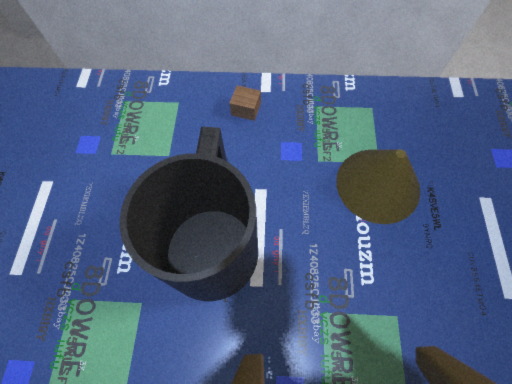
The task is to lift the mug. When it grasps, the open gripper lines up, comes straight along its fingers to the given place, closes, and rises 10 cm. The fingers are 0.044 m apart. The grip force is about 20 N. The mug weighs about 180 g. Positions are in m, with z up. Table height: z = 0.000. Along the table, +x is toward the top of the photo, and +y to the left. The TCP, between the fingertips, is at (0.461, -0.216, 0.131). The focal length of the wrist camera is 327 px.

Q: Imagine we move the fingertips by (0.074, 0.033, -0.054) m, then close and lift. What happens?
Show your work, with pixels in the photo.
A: Open fingertips: (199, 200) and (281, 196)
Their height above the table: 0.077 m
Way in: clear.
The fingers overlap it by 0.008 m from their tips.
Width at the pads: 0.004 m
Once gripped, the pads press on it head-on.
Weight: about 180 g
Center of mass: (205, 228)
The pads can hold that.
Answer: It's held firmly, and lifts cleanly.
